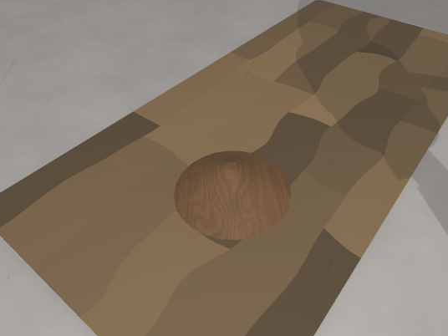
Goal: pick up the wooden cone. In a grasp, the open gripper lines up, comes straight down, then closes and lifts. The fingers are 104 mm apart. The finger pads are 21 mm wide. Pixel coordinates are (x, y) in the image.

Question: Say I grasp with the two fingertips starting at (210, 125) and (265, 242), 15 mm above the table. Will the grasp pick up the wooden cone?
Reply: No.
